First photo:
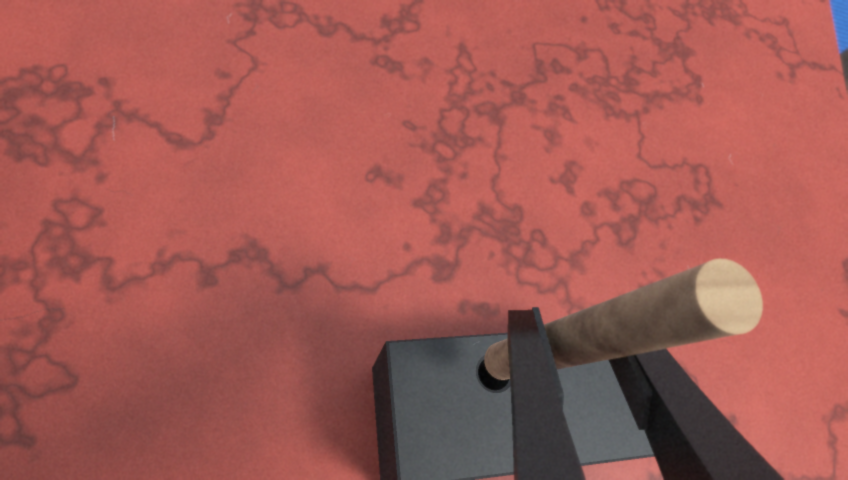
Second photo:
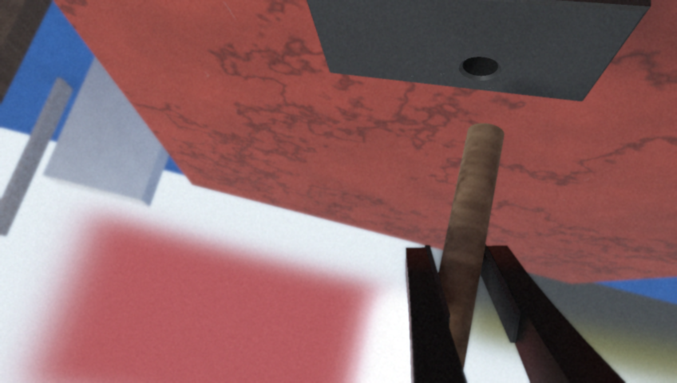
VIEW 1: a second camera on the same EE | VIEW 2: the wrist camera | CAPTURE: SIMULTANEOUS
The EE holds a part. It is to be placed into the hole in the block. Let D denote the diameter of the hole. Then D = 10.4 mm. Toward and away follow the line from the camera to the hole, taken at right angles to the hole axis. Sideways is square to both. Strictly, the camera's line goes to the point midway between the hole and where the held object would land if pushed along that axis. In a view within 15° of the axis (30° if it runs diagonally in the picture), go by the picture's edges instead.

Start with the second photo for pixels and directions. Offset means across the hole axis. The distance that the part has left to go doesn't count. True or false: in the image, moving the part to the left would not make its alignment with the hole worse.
True
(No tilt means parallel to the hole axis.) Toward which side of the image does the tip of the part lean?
Right
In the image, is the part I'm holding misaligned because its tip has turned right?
Yes
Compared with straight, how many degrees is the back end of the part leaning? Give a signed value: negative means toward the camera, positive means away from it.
-5°
